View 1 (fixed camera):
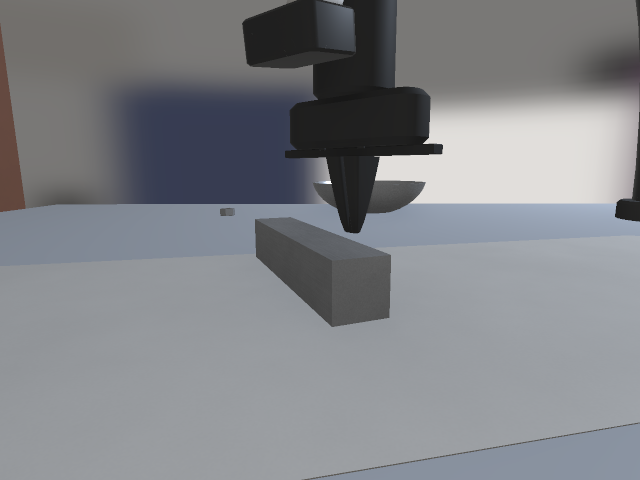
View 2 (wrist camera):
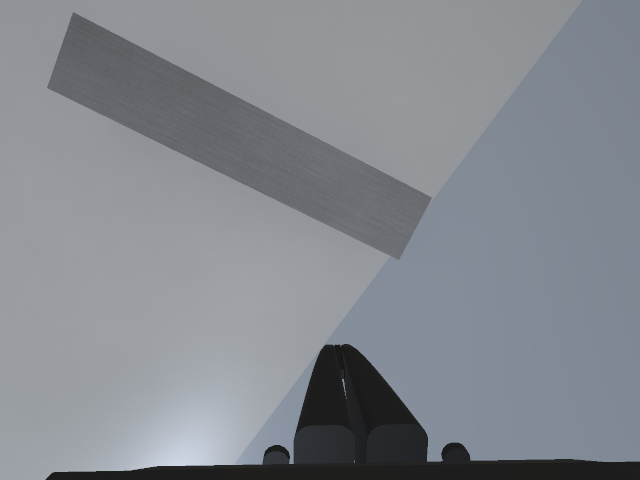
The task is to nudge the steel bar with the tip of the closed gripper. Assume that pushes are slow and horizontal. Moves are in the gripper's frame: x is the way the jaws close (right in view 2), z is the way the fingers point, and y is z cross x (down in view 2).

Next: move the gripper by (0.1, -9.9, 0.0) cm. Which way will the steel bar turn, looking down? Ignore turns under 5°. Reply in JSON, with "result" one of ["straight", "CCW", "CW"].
{"result": "CCW"}

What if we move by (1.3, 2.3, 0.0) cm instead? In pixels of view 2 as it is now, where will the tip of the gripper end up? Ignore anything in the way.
(365, 397)

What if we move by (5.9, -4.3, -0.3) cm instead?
(487, 251)

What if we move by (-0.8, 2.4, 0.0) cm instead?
(319, 400)

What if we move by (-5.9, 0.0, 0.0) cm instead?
(197, 349)
